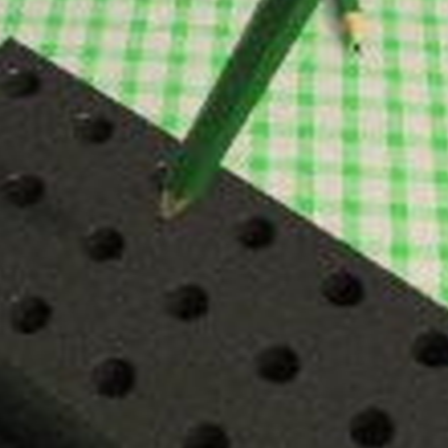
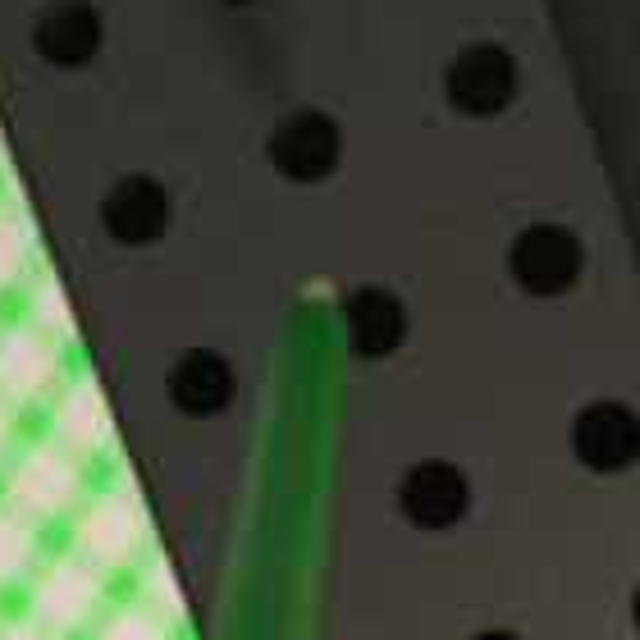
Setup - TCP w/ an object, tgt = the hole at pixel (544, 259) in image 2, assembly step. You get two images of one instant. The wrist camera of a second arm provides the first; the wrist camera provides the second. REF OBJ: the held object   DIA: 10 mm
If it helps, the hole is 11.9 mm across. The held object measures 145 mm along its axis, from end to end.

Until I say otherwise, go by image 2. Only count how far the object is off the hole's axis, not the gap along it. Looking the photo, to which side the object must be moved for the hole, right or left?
Right
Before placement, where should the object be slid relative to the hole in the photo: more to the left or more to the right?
It should be slid more to the right.
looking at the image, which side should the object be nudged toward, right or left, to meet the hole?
right
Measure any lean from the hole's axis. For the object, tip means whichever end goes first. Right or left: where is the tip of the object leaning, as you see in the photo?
left
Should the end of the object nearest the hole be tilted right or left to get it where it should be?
right
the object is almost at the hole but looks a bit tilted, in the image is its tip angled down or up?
its tip is angled up.
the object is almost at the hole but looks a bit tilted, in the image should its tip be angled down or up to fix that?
its tip should be angled down.
